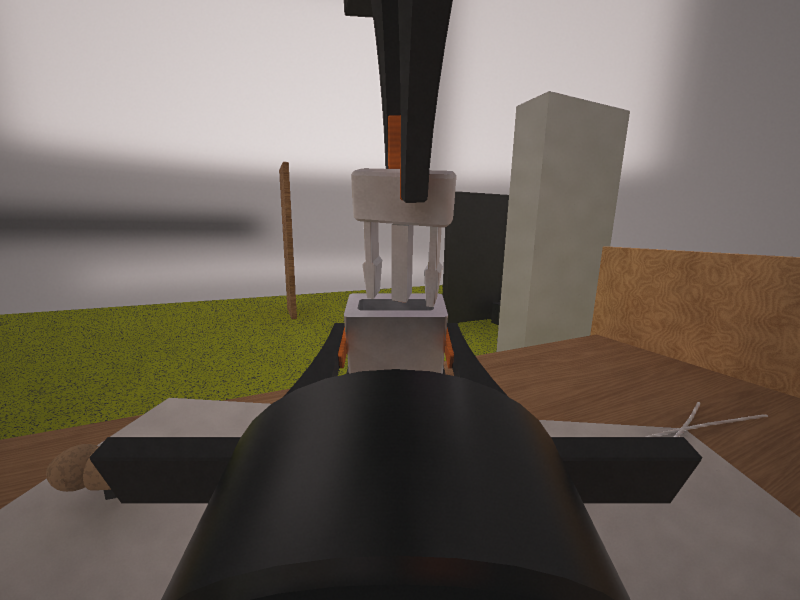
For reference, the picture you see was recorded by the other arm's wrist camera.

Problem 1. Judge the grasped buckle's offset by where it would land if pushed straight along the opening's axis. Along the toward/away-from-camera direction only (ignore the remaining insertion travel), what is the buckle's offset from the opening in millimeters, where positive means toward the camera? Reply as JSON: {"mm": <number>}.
{"mm": 4.7}
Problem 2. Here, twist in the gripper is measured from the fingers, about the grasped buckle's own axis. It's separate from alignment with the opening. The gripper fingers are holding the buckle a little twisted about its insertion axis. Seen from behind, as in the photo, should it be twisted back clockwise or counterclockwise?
Counterclockwise
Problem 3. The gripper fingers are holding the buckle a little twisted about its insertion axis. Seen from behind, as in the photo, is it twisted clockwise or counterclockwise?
Clockwise
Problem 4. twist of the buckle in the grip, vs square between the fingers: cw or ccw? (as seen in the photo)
cw
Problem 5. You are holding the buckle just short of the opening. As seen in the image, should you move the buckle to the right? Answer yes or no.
No
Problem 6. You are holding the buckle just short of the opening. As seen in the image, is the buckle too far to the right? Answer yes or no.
Yes
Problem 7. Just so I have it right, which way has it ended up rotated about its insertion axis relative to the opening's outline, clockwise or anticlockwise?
Clockwise
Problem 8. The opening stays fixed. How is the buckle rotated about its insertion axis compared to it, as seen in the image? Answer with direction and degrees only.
clockwise 16.0 degrees
